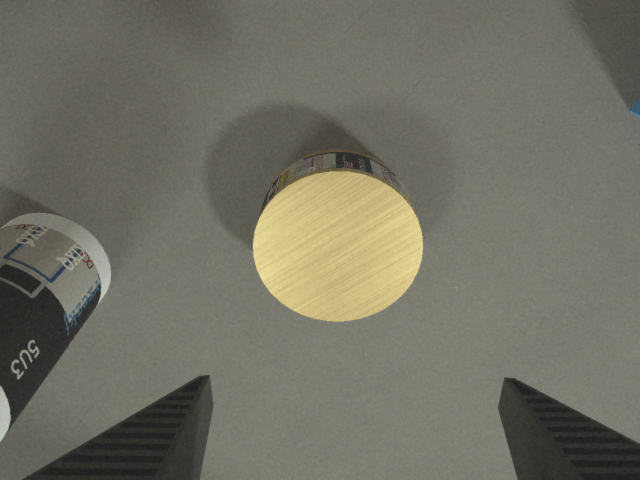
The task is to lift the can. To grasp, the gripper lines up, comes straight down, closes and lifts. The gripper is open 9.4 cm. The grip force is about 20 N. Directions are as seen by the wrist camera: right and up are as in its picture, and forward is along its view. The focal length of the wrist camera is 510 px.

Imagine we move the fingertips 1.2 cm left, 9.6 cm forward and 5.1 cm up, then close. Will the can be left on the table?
Yes

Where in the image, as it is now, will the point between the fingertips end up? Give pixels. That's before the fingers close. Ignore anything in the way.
(319, 237)

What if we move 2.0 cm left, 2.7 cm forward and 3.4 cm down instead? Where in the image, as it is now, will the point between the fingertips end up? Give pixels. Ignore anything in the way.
(297, 462)

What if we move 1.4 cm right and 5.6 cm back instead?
(440, 468)
